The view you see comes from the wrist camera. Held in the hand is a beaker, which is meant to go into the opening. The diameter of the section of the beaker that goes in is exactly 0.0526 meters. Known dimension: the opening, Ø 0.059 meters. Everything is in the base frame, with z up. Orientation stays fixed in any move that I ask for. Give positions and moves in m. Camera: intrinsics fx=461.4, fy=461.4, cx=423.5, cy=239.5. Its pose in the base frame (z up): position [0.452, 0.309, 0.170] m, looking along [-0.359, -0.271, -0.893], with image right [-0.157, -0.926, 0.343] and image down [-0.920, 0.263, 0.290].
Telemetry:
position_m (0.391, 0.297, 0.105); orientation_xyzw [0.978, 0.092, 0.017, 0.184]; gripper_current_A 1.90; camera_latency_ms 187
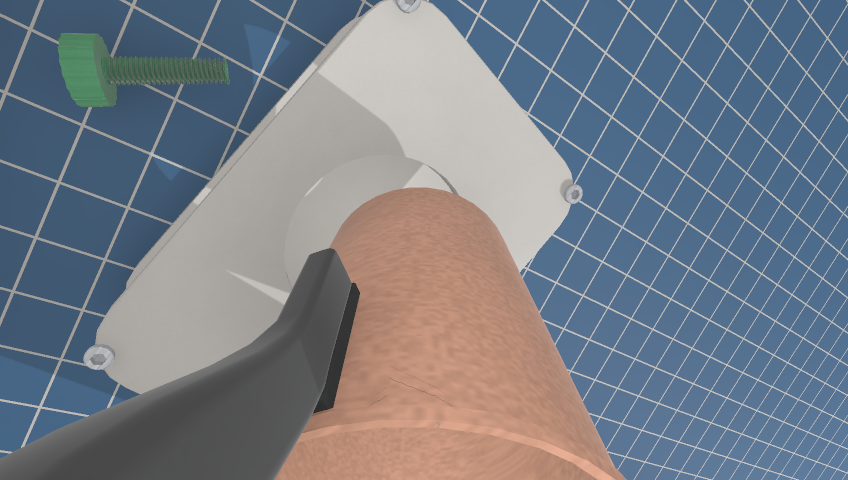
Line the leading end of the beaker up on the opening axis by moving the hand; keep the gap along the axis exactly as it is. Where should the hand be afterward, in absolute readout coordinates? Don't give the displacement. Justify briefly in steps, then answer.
Now at (0.391, 0.297, 0.105)
Move by (0.005, 0.006, 0.000)
x: 0.391 + 0.005 = 0.396
y: 0.297 + 0.006 = 0.303
z: 0.105 + 0.000 = 0.105
Answer: (0.396, 0.303, 0.105)

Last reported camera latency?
187 ms
